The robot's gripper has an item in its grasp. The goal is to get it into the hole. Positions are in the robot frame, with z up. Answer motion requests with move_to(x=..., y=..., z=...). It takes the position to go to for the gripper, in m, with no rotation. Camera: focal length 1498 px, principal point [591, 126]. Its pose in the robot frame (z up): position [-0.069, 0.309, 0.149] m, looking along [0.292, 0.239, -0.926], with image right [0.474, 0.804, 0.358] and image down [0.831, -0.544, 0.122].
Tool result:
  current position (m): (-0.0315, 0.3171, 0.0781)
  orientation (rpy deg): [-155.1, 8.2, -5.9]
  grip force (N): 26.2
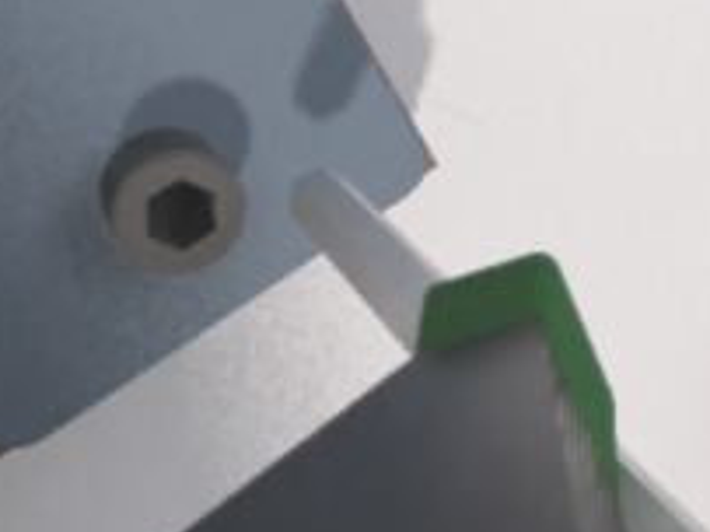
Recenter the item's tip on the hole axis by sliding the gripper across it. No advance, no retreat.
move_to(x=-0.0355, y=0.3073, z=0.0787)
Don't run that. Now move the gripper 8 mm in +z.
move_to(x=-0.0315, y=0.3171, z=0.0861)
